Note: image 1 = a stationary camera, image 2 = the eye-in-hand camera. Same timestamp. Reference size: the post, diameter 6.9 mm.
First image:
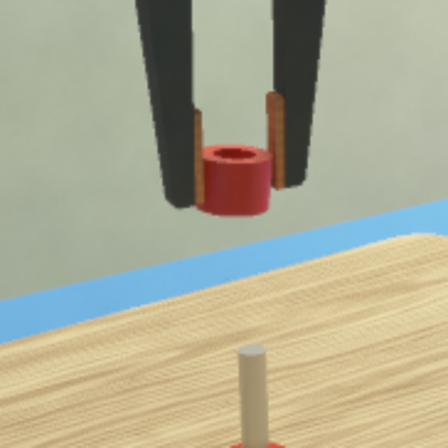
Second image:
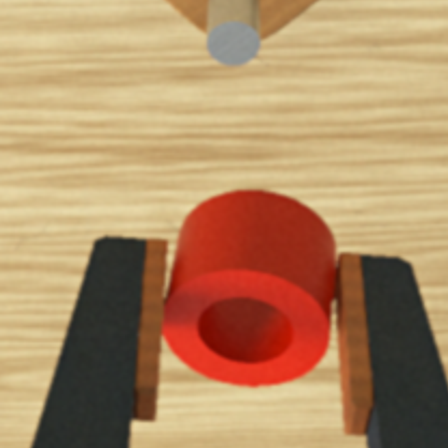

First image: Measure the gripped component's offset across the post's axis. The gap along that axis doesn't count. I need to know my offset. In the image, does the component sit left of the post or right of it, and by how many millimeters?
Left of it, 4 mm
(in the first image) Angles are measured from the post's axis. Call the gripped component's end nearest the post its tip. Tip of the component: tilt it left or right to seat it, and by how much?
Right by 5.1°
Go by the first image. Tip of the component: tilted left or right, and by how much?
Left by 5.1°
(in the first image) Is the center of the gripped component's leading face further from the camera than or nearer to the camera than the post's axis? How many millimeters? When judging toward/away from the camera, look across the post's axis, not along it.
0 mm
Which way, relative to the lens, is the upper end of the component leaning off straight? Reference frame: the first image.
Away from the lens
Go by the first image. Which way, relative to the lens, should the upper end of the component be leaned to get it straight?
Toward the lens
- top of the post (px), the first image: (251, 349)
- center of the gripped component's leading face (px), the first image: (231, 207)
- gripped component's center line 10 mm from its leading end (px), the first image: (233, 164)
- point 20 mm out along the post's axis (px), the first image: (249, 270)
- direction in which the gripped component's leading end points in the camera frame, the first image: [-0.03, 0.92, 0.38]
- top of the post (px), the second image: (233, 44)
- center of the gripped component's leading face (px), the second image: (257, 248)
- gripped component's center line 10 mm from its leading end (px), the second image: (247, 313)
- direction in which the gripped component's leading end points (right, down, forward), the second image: [0.11, -0.71, 0.70]
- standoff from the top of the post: 36 mm
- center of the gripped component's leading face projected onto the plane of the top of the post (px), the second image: (256, 56)
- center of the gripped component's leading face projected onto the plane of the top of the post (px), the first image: (237, 350)
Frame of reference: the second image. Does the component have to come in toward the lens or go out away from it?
in
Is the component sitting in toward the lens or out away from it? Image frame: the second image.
out
